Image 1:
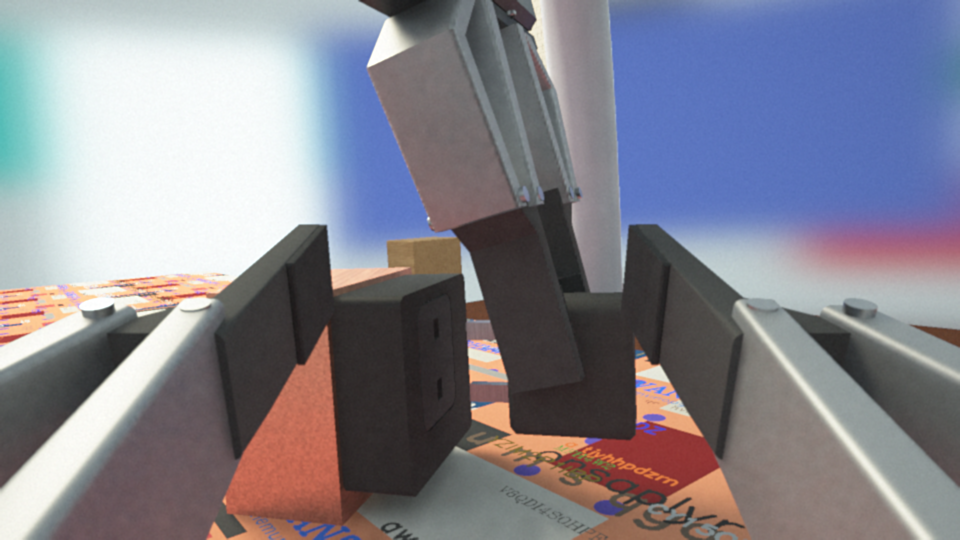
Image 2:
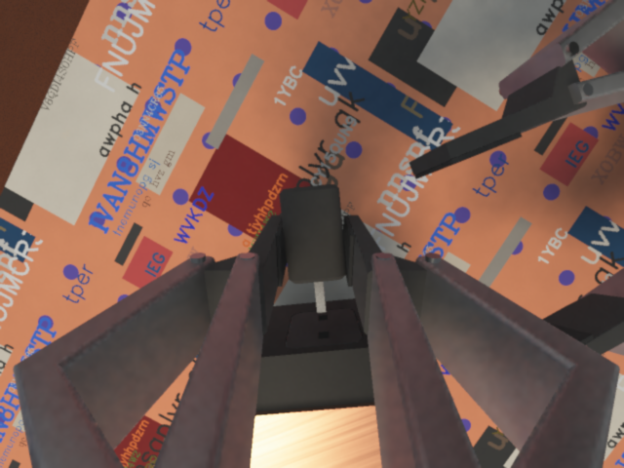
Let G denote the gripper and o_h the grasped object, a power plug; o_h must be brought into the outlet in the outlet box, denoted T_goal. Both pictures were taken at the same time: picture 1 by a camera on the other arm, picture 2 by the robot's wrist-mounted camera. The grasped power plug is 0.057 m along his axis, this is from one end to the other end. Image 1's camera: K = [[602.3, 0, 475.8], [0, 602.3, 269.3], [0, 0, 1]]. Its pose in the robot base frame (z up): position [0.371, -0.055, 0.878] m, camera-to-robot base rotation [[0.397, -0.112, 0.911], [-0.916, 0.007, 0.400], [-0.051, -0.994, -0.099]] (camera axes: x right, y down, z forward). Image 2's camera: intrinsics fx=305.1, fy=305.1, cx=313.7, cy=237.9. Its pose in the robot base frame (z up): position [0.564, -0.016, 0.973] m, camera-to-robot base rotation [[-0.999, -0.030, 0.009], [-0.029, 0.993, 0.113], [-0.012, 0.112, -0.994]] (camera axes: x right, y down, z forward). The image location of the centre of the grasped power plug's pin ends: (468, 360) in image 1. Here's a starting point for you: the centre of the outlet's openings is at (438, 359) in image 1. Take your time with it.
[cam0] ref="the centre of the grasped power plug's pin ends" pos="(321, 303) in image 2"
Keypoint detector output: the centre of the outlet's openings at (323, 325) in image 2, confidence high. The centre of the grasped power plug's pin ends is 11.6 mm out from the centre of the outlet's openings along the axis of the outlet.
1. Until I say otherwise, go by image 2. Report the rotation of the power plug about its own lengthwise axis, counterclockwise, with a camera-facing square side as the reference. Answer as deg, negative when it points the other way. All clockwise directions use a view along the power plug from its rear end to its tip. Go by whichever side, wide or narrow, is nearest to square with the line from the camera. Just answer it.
-1

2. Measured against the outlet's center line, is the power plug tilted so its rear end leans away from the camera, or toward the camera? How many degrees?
0°
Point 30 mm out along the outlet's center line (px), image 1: (519, 360)
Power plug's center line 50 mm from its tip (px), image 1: (613, 363)
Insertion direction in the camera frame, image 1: [-0.96, 0.02, 0.28]
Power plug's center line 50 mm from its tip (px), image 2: (311, 203)
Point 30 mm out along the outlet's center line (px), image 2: (317, 267)
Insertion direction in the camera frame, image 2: [0.10, 0.99, 0.11]
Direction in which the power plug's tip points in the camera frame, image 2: [0.10, 0.99, 0.11]
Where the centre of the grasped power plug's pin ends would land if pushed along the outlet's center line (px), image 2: (323, 325)
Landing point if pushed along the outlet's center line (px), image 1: (437, 360)

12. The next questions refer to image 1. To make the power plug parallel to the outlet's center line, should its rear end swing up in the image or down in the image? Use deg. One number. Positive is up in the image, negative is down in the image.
0
